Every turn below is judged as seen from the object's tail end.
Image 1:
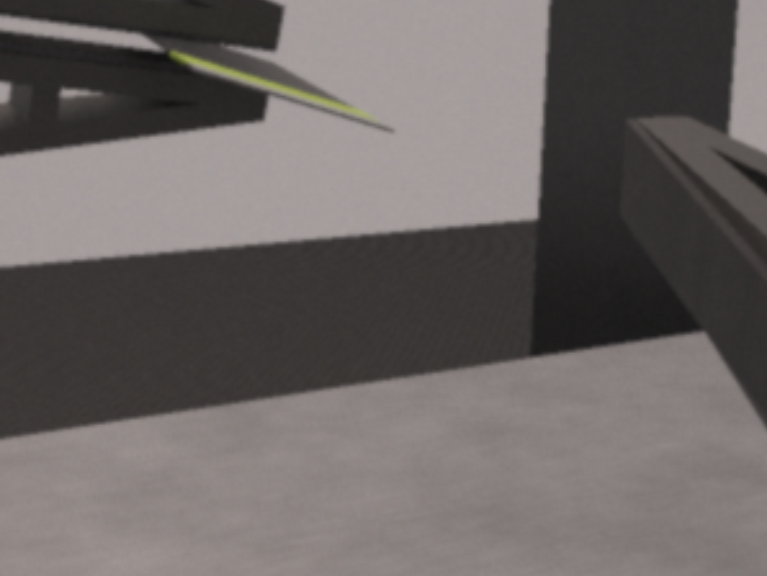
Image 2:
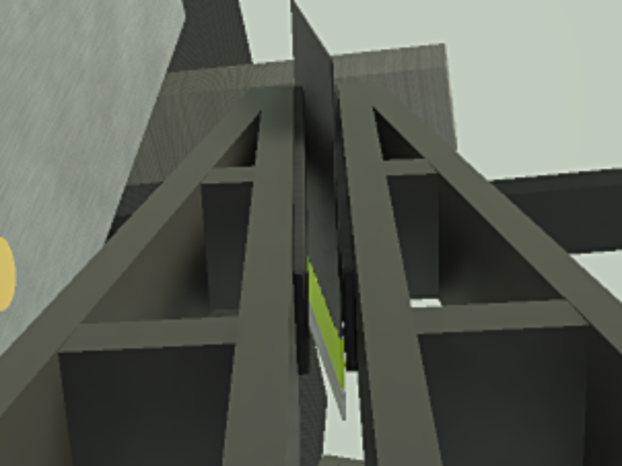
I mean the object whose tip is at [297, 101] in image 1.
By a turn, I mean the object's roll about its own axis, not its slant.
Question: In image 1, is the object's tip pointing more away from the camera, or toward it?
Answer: Toward
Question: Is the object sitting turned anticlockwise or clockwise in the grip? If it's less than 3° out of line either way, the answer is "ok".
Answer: Anticlockwise
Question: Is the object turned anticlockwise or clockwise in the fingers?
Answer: Anticlockwise
